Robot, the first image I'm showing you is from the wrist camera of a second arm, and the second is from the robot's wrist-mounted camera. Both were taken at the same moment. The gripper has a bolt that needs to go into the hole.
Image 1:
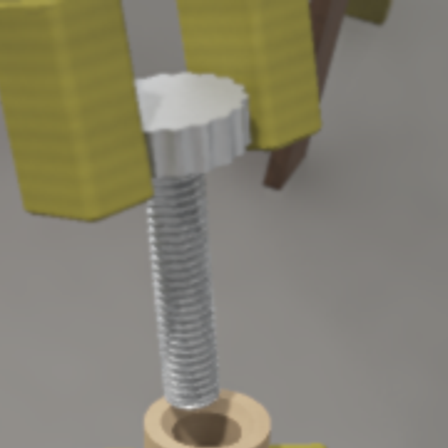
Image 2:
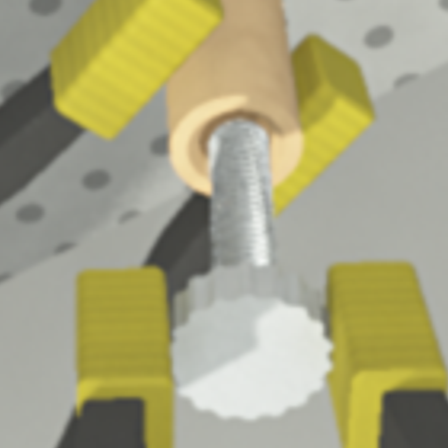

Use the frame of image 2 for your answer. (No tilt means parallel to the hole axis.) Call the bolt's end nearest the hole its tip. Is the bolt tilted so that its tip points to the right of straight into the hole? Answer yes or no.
yes

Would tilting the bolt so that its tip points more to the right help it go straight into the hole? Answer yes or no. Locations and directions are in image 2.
no

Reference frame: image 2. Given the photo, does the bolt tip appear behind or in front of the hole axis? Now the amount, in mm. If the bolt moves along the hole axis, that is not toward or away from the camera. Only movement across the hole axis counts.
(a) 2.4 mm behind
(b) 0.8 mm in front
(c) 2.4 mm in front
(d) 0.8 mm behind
c

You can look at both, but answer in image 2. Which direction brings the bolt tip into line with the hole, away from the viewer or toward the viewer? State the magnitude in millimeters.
away, 2.4 mm

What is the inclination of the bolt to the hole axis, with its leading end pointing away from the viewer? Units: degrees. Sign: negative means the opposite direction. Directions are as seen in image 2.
5

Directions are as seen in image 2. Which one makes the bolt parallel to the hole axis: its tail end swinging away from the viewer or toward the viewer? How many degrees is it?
away, 5 degrees
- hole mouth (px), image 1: (207, 421)
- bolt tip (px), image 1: (192, 395)
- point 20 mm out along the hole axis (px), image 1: (213, 247)
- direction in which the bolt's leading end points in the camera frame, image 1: [0.10, 0.78, 0.61]
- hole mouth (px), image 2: (236, 148)
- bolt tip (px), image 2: (239, 143)
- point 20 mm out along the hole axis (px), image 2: (251, 289)
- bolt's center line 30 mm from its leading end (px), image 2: (248, 347)
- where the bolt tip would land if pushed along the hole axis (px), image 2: (237, 129)
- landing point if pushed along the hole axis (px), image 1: (191, 412)
